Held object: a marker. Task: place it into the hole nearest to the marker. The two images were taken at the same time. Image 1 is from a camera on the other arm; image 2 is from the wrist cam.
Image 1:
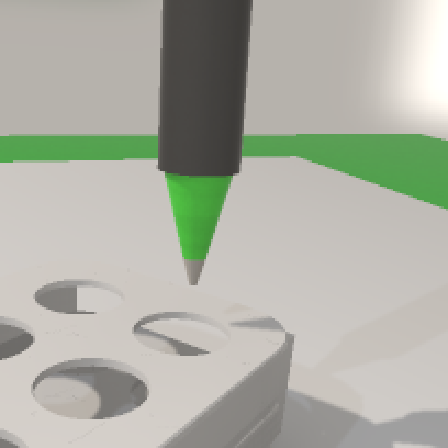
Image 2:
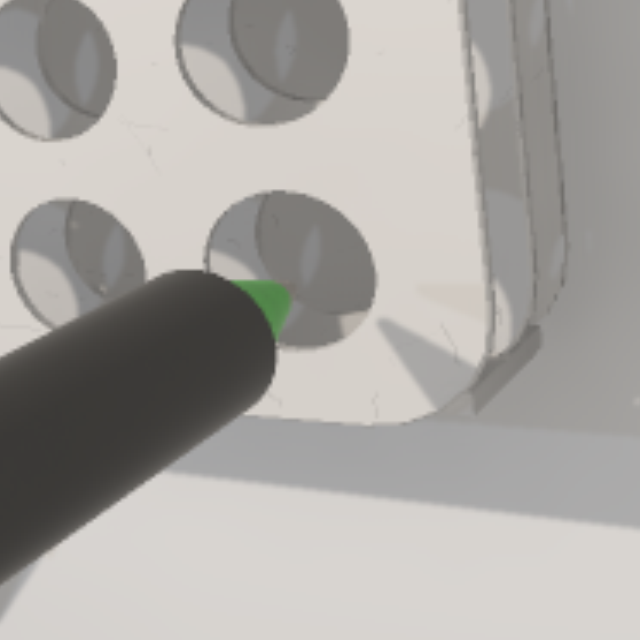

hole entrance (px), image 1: (181, 332)
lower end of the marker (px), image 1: (193, 284)
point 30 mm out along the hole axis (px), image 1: (191, 200)
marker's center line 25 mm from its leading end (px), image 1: (198, 172)
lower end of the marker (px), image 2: (290, 287)
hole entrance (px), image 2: (286, 272)
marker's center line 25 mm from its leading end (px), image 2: (199, 343)
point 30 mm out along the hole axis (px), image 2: (177, 344)
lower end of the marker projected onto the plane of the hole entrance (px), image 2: (322, 265)
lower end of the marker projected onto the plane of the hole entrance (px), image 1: (190, 324)
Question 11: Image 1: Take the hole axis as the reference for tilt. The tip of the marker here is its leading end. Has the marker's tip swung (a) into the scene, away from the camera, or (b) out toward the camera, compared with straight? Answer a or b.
b
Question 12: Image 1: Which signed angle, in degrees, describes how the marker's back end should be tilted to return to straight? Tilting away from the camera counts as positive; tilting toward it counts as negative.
-2°
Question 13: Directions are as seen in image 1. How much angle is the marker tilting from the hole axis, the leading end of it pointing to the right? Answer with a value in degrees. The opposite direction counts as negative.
2
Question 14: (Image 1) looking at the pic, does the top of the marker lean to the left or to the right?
left
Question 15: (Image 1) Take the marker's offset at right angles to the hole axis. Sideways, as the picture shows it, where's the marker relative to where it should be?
Too far right
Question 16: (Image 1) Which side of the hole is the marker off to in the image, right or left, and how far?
Right, 1.7 mm
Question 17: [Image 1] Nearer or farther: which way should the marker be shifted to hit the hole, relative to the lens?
Nearer
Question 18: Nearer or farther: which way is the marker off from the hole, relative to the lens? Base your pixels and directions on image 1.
Farther
